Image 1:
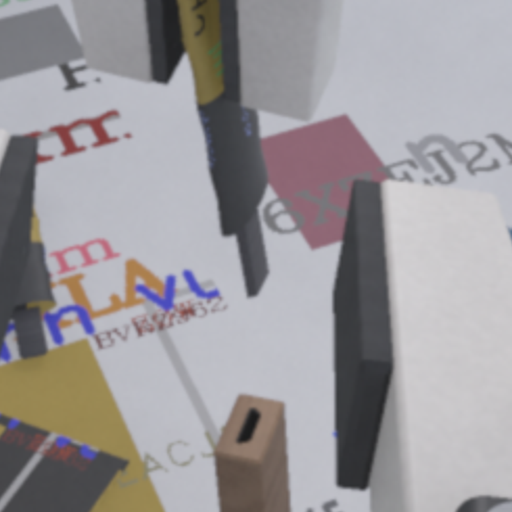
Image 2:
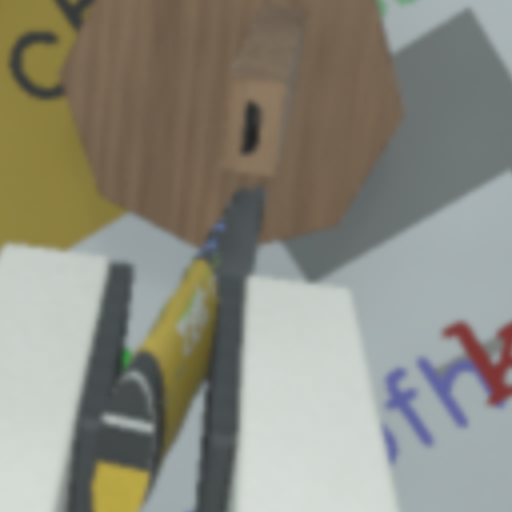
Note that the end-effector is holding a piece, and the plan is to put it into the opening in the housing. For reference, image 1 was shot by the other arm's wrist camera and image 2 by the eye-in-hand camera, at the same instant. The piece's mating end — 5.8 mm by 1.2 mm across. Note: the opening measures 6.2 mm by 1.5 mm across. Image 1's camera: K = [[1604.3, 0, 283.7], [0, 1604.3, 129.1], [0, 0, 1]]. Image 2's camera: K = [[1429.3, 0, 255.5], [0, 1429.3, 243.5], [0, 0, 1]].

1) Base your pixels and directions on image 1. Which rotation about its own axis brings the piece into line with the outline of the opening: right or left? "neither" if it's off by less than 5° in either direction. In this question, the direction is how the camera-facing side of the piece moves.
neither

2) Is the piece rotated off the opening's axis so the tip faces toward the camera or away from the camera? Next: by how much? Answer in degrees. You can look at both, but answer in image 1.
2° toward

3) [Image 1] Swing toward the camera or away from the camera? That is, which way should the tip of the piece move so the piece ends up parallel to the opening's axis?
Away

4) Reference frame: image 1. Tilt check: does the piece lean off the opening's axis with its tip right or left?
Right

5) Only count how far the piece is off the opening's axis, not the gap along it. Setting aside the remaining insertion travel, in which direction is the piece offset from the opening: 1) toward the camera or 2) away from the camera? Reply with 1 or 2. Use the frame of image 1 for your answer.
1

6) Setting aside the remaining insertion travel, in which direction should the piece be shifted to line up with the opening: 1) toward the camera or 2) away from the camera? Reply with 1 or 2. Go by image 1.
2
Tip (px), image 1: (259, 283)
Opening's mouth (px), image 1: (249, 426)
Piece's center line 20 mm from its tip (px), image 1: (236, 156)
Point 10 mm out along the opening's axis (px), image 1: (245, 374)
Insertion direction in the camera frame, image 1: [0.04, 0.79, 0.62]
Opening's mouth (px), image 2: (251, 129)
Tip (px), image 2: (258, 211)
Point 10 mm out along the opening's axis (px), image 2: (244, 152)
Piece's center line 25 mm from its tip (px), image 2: (208, 302)
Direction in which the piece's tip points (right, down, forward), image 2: [0.16, -0.32, 0.93]
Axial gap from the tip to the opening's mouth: 27.8 mm
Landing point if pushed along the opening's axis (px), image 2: (277, 137)
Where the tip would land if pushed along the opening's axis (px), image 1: (269, 434)

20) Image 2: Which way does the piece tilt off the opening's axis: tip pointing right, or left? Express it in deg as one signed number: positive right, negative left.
5

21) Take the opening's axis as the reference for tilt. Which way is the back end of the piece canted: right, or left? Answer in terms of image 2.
It's canted left.
